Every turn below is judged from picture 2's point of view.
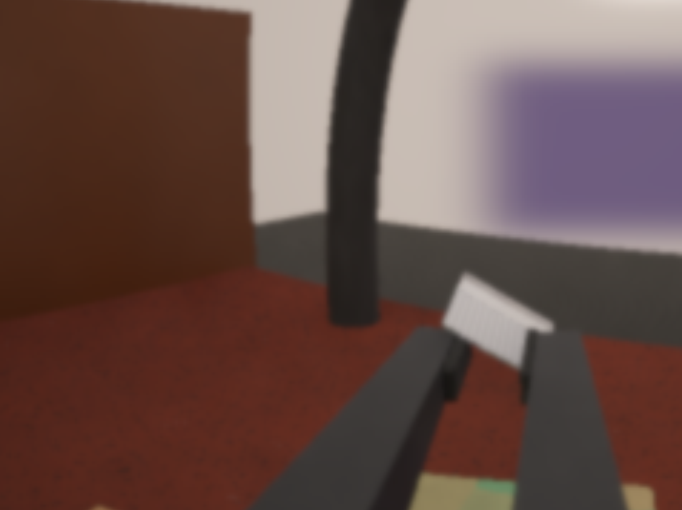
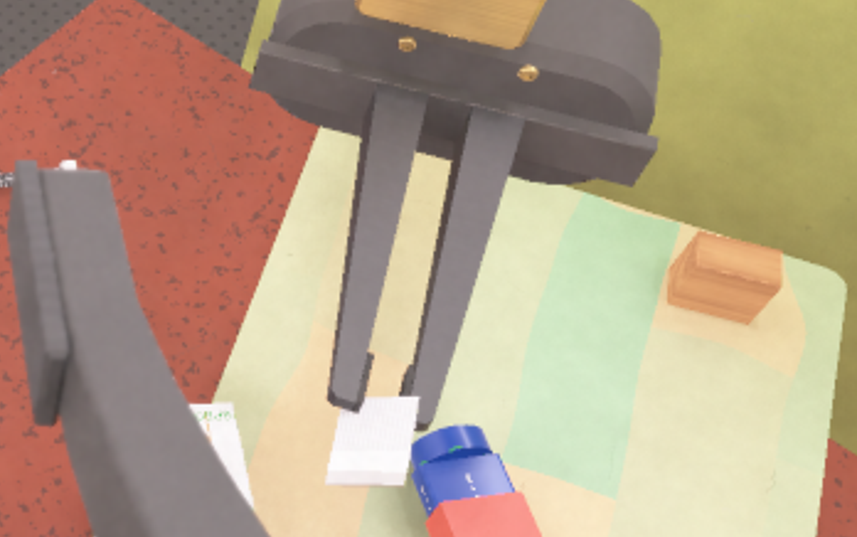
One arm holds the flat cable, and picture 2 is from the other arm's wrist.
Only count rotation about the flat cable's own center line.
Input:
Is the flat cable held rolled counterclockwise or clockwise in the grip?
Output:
counterclockwise
